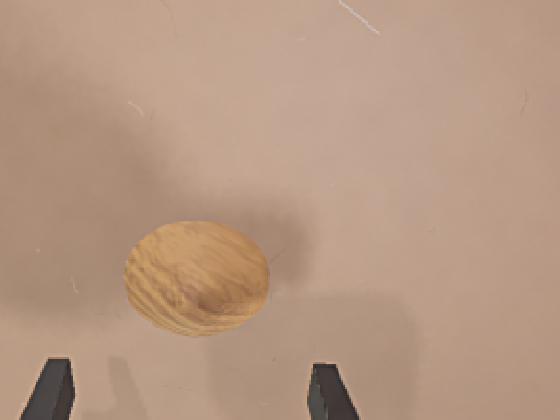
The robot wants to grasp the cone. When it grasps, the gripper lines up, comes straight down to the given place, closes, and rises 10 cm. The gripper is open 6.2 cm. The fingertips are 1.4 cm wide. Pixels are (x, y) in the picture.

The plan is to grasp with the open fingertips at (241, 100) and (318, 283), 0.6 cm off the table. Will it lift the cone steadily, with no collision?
No
